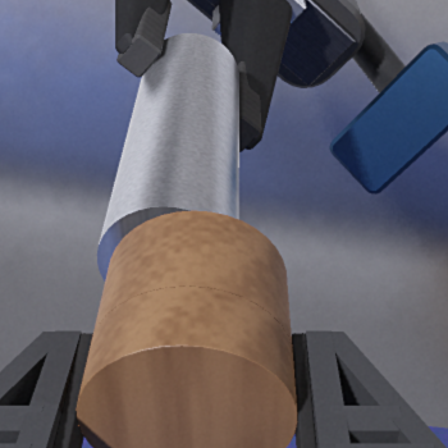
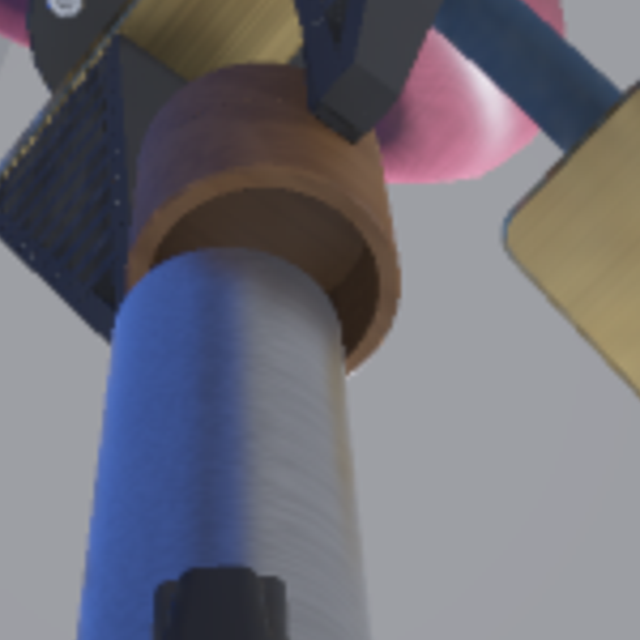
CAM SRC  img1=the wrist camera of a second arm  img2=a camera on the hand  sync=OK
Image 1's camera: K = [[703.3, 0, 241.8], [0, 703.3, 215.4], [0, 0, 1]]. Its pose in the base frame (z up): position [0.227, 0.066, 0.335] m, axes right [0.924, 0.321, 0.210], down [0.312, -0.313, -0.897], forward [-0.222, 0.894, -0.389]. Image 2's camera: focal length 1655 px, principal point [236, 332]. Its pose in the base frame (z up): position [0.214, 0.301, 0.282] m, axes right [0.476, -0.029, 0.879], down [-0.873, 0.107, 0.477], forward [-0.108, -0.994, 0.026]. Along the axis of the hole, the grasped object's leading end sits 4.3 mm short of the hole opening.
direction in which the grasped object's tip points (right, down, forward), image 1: [0.00, 0.60, -0.80]
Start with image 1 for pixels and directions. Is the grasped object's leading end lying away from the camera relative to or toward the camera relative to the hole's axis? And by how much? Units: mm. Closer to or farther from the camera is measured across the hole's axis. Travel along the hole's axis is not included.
away, 1.1 mm
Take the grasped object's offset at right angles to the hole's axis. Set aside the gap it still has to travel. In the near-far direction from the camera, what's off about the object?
It's too far from the camera.
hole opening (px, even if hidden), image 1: [198, 280]
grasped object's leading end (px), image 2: [227, 347]
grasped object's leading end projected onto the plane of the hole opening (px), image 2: [227, 323]
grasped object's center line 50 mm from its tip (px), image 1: [188, 103]
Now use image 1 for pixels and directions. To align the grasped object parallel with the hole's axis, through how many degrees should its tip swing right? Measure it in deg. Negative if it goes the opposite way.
0
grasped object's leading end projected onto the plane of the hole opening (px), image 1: [165, 283]
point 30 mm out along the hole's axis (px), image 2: [268, 489]
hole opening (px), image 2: [263, 291]
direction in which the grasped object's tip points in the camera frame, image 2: [0.00, -0.52, 0.85]
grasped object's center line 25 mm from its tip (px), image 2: [225, 519]
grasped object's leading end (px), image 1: [167, 263]
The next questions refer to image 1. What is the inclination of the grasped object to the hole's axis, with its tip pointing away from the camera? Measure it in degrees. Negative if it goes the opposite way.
0
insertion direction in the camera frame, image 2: [0.00, -0.52, 0.85]
